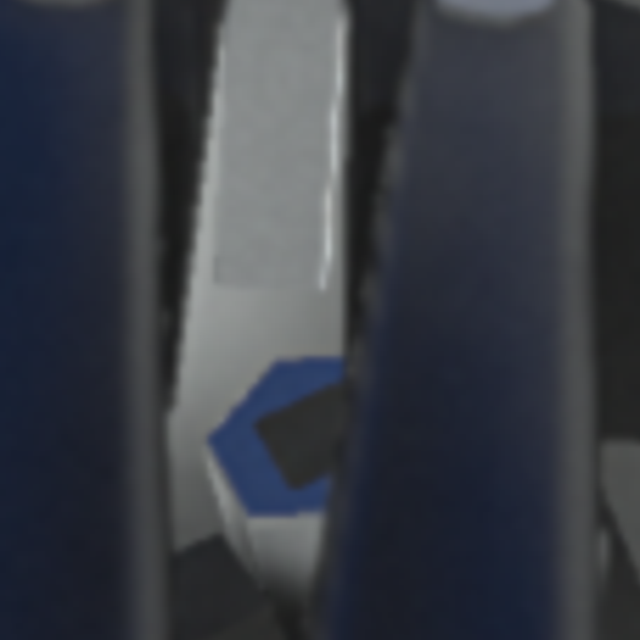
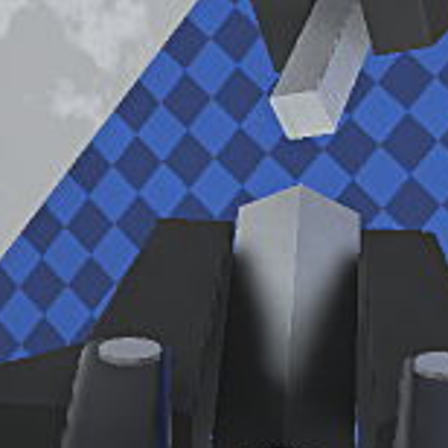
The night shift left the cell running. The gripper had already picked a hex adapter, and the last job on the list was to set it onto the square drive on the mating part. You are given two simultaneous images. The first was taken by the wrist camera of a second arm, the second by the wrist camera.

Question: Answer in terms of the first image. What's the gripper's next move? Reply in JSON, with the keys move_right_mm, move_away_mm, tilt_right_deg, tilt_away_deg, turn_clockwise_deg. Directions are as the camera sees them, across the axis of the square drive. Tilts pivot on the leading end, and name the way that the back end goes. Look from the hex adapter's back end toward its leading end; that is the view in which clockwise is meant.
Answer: {"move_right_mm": -3.5, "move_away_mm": -3.6, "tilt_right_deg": -13, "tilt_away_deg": -3, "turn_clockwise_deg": -25}
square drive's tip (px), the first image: [272, 250]
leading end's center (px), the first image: [320, 433]
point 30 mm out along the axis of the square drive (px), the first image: [251, 612]
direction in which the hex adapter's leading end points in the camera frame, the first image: [-0.16, -0.84, -0.52]
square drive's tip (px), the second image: [302, 115]
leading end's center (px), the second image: [298, 235]
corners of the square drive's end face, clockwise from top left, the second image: [268, 98], [316, 90], [335, 132], [288, 139]
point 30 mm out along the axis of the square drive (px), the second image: [223, 291]
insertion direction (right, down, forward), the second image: [0.24, -0.61, 0.76]
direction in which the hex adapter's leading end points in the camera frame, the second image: [0.01, -0.59, 0.81]
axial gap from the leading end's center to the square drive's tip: 18.0 mm
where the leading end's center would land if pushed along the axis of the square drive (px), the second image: [339, 134]
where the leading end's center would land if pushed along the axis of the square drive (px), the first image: [335, 211]
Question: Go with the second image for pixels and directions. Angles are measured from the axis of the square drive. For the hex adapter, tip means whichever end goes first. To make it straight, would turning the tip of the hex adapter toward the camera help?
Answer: Yes
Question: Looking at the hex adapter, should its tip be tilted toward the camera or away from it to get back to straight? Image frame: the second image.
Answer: toward
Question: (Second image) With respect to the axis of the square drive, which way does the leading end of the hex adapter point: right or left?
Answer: left
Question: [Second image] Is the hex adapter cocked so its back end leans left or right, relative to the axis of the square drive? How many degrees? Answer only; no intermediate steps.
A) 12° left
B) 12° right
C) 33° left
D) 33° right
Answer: B
